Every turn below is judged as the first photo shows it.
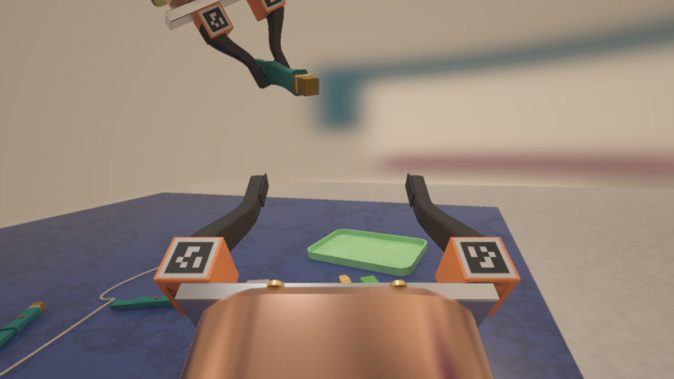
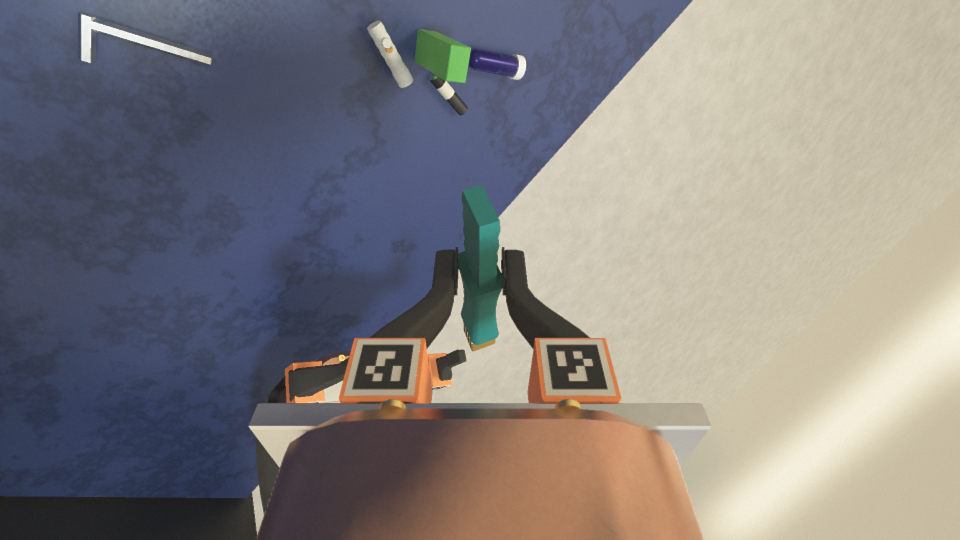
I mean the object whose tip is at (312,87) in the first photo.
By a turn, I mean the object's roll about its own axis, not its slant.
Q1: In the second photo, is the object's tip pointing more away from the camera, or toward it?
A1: Away
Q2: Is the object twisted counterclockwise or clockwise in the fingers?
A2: Clockwise
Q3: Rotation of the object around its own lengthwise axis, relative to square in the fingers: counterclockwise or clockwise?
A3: Clockwise
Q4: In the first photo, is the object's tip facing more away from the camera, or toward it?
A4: Toward
